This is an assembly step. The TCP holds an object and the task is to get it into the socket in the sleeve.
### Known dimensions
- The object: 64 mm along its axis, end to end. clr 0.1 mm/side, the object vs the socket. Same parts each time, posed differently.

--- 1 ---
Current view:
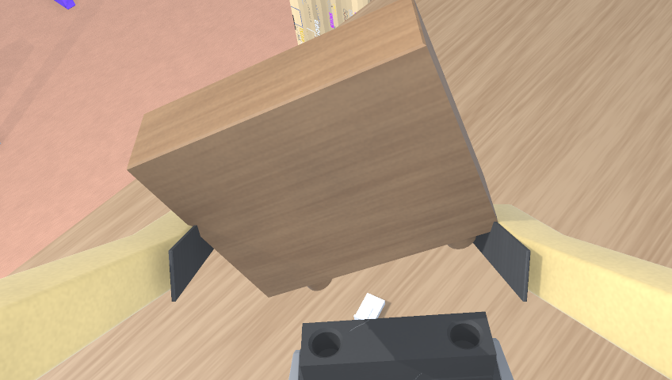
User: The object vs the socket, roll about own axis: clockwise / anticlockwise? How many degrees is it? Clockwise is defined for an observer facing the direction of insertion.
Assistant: 0°
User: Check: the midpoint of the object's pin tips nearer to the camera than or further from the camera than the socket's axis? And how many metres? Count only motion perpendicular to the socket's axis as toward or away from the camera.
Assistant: further, 0.0069 m
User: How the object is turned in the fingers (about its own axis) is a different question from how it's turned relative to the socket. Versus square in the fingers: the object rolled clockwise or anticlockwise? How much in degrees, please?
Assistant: anticlockwise, 2°
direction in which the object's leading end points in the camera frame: [0.43, 0.60, 0.68]

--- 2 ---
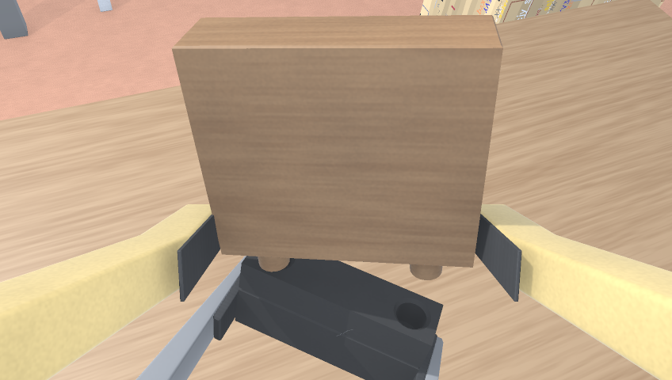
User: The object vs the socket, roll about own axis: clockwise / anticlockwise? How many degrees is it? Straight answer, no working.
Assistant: anticlockwise, 13°
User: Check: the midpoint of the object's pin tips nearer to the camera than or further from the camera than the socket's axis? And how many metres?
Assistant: 0.0000 m
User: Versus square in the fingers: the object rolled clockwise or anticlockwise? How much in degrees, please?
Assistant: clockwise, 7°
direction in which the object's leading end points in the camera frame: [0.05, 0.80, 0.59]

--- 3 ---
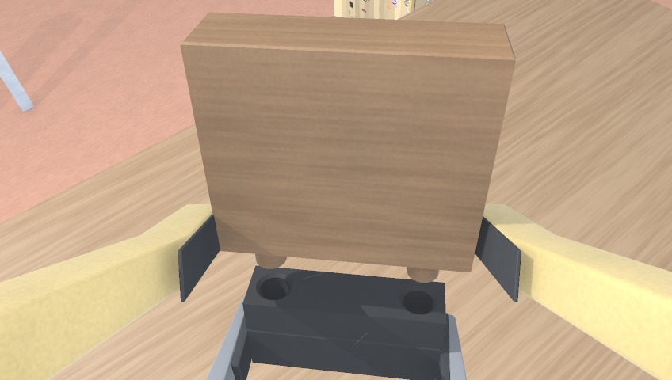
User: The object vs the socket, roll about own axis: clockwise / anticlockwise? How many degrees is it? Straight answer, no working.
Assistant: 0°
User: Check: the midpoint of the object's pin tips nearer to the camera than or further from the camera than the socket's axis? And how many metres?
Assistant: 0.0000 m
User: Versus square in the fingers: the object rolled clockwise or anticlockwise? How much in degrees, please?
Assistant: clockwise, 7°
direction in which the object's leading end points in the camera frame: [0.01, 0.79, 0.61]

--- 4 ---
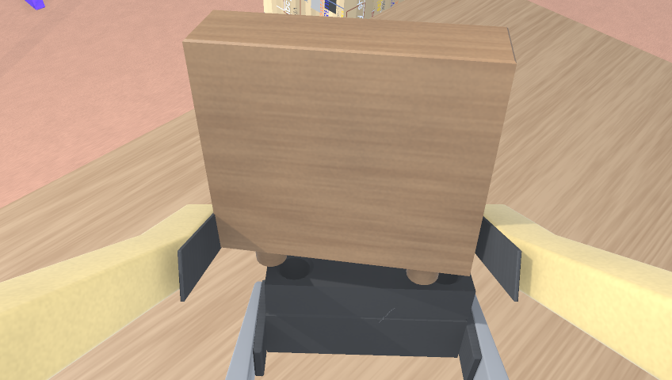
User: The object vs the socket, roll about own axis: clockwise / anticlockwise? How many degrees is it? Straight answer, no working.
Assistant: clockwise, 9°
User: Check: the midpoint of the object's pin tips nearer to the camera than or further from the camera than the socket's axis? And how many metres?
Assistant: nearer, 0.0018 m
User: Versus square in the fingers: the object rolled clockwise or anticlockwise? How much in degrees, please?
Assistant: clockwise, 9°
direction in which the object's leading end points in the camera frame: [0.00, 0.79, 0.61]

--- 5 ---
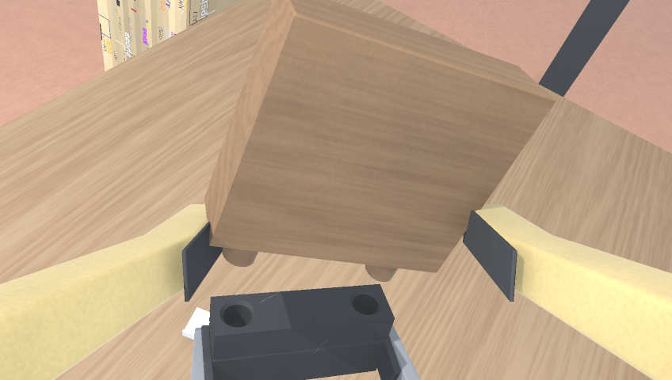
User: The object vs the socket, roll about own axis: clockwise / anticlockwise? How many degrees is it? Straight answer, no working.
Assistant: 0°
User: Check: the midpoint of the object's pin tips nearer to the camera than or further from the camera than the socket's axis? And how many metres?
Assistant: nearer, 0.0087 m
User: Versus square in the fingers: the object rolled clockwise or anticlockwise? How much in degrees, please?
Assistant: anticlockwise, 15°
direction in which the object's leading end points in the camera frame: [-0.38, 0.77, 0.51]
